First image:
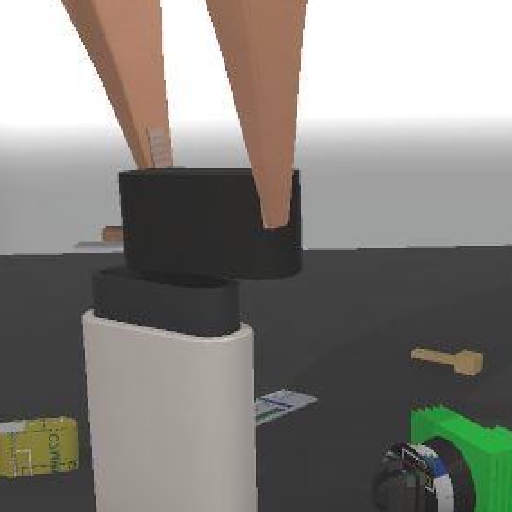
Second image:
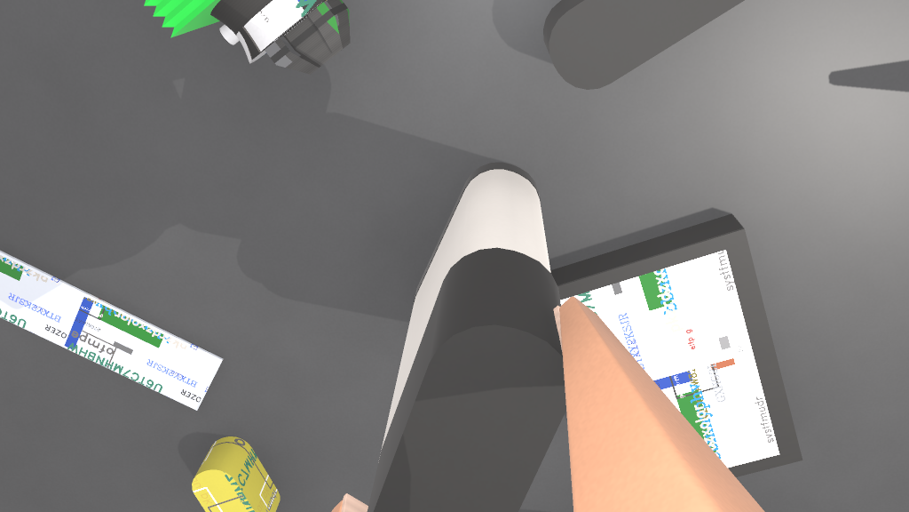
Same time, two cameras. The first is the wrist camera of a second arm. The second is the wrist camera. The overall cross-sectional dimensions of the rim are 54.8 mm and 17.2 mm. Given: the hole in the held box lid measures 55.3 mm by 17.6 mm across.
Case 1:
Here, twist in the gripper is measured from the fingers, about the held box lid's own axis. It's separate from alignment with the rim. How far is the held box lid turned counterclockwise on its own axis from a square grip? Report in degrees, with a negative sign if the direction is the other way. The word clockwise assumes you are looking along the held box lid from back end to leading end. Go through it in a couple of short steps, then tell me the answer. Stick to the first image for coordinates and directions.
Across its leading end, its midline runs from (134, 262) to (296, 275)
Square in the fingers, that would run from (162, 257) to (268, 282)
So it's rolled about 23° counterclockwise
Final answer: 23
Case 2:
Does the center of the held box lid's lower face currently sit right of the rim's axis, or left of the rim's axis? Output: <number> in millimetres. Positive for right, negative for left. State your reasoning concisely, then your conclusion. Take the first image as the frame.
Leading end at (211, 268), rim at (162, 276)
Gap along the axis ≈ 3.1 mm
Pushed straight on, it lands at (211, 278)
Its miss has a component of 49.3 px right
Scale that way ≈ 3.29 px/mm
Offset = 49.3 / 3.29 = 15.0 mm
Final answer: 15.0
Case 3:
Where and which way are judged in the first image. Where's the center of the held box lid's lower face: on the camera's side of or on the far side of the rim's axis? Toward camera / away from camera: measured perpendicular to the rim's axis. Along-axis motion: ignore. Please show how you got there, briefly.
The first image: leading end at (211, 268), rim at (162, 276)
The second image: leading end at (465, 385), rim at (462, 445)
Let g be the gap along the axis, d the offset away from the first image's camera, and s the offset to the right in the first image
s ≈ 15.0 mm
In the first image it looks 1.9 mm out along the axis: 0.98 g + 0.2 d - 0.01 s = 1.9
In the second image it looks -0.2 mm across the axis (right is positive): -0.93 d - 0.36 s = -0.2
Solving: g = 3.2 mm, d = -5.6 mm
Final answer: camera's side
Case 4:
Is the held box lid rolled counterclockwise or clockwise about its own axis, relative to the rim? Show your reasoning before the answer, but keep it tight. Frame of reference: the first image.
Across its leading end, its midline runs from (134, 262) to (296, 275)
Matched to the rim, that would run from (139, 261) to (292, 276)
So it's rolled about 5° counterclockwise
Final answer: counterclockwise
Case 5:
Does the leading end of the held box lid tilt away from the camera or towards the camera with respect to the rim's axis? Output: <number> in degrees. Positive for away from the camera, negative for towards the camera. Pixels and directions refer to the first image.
-1
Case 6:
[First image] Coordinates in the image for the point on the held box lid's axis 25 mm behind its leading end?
(206, 184)
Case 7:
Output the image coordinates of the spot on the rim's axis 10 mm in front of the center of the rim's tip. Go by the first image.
(160, 244)
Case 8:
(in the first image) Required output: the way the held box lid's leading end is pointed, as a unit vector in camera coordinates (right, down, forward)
[0.04, 0.97, 0.26]
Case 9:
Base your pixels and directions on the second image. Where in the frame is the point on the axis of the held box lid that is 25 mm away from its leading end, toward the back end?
(457, 469)
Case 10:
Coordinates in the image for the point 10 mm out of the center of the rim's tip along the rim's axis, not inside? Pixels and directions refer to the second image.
(459, 476)
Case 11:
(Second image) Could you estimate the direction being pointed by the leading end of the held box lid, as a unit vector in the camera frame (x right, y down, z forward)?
[0.06, -0.40, 0.92]
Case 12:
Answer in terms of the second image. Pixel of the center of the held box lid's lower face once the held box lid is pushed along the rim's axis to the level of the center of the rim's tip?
(465, 377)
